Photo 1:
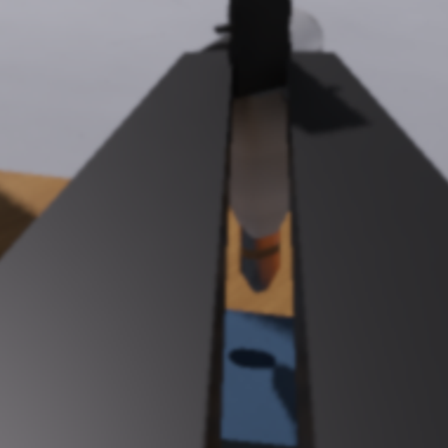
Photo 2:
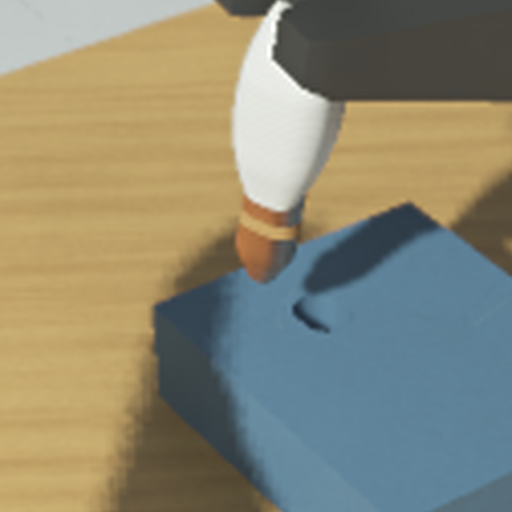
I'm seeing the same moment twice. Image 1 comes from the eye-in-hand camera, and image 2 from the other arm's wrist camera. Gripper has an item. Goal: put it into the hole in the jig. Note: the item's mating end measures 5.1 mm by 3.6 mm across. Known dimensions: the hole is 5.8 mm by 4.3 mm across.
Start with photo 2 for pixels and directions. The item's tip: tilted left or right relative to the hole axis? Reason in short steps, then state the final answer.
Tip at (260, 276)
10 mm back along its center line: (277, 179)
If it were straight, that would be at (255, 174)
The difference has a component of 21.9 px right
At about 12.56 px/mm, that's 21.9 / 12.56 = 1.7 mm
Its tail end leans asin(1.7 / 10) = 10° that way, so its tip points left
So: left
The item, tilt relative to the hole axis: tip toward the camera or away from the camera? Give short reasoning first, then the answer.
If it were straight, the item would be seen about 55° from end-on
It's seen about 52° from end-on
Its tail end leans 55 - 52 = 3° toward the camera, so its tip points away from the camera
So: away
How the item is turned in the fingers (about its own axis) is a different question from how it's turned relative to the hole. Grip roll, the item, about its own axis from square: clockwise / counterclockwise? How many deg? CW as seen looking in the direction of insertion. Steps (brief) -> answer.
Across its tip, its midline runs from (248, 271) to (271, 281)
Square in the fingers, that would run from (253, 268) to (266, 284)
So it's rolled about 31° counterclockwise
So: 31° counterclockwise
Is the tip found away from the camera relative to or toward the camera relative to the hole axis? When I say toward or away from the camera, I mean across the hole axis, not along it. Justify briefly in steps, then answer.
Photo 2: tip at (260, 276), hole at (322, 312)
Photo 1: tip at (260, 288), hole at (252, 358)
Let g be the gap along the axis, d the offset away from photo 2's camera, and s the offset to the right in photo 2
s ≈ -5.1 mm
In photo 2 it looks 3.2 mm out along the axis: 0.81 g + 0.59 d + 0.01 s = 3.2
In photo 1 it looks -0.5 mm across the axis (right is positive): 0.9 d - 0.44 s = -0.5
Solving: g = 6.2 mm, d = -3.0 mm
So: toward
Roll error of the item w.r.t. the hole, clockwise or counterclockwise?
counterclockwise
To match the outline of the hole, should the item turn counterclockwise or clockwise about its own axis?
clockwise
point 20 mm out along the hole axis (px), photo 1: (277, 204)
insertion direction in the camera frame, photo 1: [-0.14, 0.94, 0.32]
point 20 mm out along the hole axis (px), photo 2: (316, 111)
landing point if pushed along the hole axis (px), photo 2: (262, 336)
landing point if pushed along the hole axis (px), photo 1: (252, 332)
